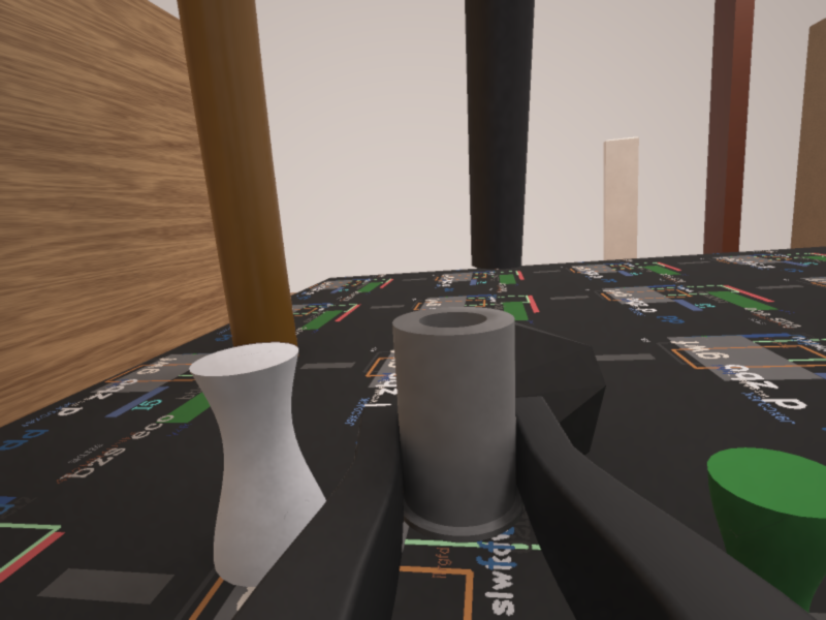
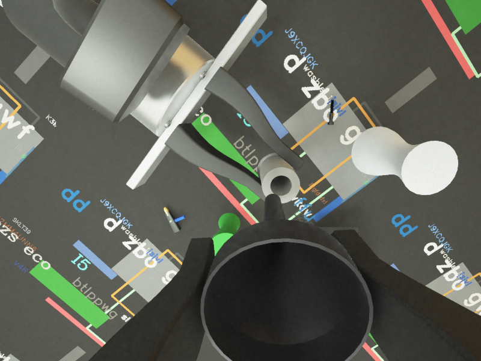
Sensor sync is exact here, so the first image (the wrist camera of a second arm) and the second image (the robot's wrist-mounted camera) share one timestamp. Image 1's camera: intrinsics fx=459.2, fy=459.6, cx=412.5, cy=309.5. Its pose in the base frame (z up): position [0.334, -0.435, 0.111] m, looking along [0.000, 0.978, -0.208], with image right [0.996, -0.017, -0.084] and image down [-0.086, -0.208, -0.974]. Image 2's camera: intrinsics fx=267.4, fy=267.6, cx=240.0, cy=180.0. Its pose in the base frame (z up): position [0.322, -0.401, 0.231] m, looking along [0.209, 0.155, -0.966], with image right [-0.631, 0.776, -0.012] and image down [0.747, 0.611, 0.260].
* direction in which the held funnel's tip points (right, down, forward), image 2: [0.08, -0.26, 0.96]
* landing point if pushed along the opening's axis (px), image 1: (497, 317)
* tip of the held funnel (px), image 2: (272, 201)
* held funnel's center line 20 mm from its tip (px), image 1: (497, 134)
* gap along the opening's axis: 0.009 m

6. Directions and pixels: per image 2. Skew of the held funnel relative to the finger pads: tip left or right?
right

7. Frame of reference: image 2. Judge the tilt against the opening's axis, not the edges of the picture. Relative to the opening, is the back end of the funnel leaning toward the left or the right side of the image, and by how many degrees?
Toward the left side, 2.5 degrees

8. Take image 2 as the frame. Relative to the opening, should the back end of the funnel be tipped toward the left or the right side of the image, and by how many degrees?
Toward the right side, 2.5 degrees
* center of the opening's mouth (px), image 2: (280, 185)
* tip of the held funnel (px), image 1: (496, 264)

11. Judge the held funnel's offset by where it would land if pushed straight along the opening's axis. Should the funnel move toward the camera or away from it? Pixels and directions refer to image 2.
toward

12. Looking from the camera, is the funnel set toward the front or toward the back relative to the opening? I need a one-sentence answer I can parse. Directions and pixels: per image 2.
It is set toward the back.
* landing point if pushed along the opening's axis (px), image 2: (271, 195)

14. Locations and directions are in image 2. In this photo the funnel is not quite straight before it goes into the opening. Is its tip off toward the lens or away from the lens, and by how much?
Away from the lens, 2.0°

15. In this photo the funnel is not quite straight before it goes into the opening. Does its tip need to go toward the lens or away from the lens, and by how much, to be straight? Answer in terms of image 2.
Toward the lens, 2.0°
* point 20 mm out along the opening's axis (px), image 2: (286, 198)
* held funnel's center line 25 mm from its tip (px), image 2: (274, 221)
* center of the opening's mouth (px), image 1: (452, 319)
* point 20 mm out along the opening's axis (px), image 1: (448, 196)

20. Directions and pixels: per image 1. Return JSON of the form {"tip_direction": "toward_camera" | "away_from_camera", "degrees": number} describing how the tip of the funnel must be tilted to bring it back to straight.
{"tip_direction": "toward_camera", "degrees": 2.9}

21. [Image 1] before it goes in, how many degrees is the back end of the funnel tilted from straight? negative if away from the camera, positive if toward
+2.9°

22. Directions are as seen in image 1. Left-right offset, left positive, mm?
-7 mm

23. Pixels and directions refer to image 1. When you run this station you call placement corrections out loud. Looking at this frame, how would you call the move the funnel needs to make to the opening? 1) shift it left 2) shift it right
1
